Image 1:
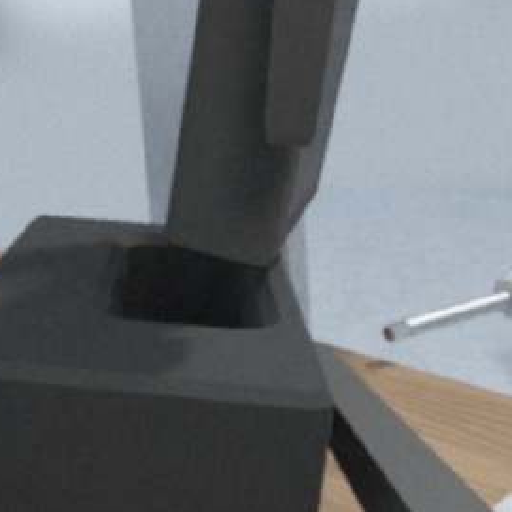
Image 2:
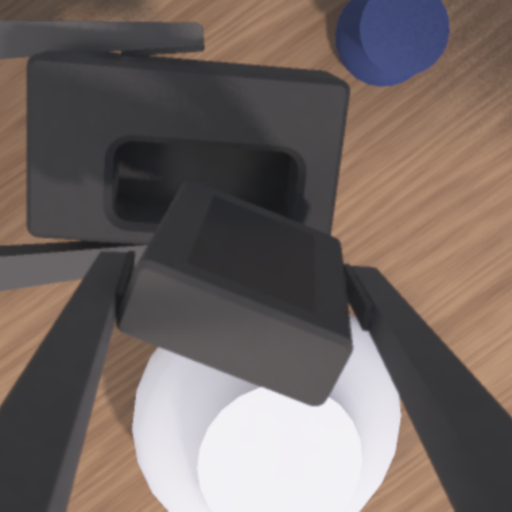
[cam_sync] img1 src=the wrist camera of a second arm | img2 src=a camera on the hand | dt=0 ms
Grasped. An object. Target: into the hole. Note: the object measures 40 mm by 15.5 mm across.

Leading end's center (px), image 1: [246, 218]
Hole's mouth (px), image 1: [186, 271]
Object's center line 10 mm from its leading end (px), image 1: [258, 157]
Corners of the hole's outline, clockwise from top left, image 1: [128, 232], [248, 242], [268, 327], [101, 312]
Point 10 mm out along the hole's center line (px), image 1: [192, 205]
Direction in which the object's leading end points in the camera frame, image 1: [-0.11, 0.92, 0.39]
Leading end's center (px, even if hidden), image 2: [253, 235]
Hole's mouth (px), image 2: [205, 189]
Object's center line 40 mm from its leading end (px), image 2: [234, 326]
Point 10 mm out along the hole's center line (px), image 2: [205, 201]
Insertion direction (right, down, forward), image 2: [-0.07, -0.27, 0.96]
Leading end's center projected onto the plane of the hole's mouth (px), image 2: [251, 226]
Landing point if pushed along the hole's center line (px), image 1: [242, 256]

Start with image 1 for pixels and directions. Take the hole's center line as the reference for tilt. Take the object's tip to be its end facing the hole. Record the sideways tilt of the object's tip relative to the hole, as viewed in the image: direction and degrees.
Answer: Left, 4°

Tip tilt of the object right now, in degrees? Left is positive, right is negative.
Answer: +4°

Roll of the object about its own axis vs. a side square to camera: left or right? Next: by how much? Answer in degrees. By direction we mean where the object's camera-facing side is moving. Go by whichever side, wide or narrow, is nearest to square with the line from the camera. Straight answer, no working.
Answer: Left, 11°

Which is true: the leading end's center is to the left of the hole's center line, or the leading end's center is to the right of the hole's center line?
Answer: Right

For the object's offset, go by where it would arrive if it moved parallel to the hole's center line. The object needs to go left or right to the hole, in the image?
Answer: Left

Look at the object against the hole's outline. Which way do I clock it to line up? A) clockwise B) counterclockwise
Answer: B

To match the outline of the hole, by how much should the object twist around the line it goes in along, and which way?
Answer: Anticlockwise, 16°.

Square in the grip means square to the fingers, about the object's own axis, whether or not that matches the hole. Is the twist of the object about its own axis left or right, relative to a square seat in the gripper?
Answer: Left

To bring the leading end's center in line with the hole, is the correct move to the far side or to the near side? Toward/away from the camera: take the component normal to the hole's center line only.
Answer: Near side

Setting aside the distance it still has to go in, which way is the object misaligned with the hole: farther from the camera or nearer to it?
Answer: Farther

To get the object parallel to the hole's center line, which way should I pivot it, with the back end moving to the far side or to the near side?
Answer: Far side

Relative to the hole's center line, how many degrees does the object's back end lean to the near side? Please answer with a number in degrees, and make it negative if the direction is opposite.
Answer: 9

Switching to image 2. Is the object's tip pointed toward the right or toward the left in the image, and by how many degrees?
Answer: Toward the right, 10°

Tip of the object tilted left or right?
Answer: Right
